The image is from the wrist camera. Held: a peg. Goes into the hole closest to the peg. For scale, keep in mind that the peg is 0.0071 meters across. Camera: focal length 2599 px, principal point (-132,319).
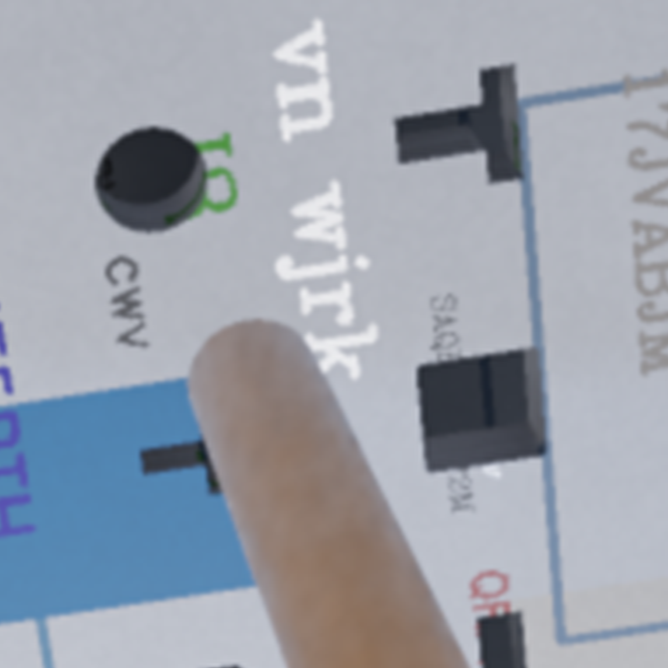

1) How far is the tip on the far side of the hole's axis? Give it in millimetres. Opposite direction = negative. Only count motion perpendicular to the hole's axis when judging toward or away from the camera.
-0.6
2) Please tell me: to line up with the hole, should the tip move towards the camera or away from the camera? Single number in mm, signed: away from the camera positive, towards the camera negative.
0.6
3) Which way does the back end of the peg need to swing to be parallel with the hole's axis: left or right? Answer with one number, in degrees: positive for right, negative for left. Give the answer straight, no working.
-2
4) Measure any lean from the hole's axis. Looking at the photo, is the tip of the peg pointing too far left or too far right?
It's pointing too far left.
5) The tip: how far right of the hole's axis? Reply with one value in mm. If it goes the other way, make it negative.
2.2
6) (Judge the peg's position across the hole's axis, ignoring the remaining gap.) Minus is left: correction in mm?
-2.2 mm
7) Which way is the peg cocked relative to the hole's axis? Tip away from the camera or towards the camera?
Away
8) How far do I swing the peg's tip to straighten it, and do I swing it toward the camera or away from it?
2°, toward the camera
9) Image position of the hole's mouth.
(151,180)
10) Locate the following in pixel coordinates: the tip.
(251,374)
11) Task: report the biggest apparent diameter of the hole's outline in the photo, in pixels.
114 px
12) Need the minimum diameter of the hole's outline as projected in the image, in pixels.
105 px
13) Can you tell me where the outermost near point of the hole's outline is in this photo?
(135,129)
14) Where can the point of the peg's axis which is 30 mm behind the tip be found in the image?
(362,635)
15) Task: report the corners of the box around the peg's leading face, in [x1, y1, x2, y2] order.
[201, 328, 300, 419]
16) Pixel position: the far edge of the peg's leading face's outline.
(264,417)
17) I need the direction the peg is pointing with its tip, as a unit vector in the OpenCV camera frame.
[-0.02, -0.36, 0.93]
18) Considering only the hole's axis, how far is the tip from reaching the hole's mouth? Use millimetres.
34.1 mm
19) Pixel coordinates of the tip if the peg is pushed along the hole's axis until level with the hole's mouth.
(181,161)
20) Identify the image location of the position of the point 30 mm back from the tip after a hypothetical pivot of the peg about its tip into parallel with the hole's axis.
(345,659)
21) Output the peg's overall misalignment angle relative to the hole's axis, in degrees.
3°
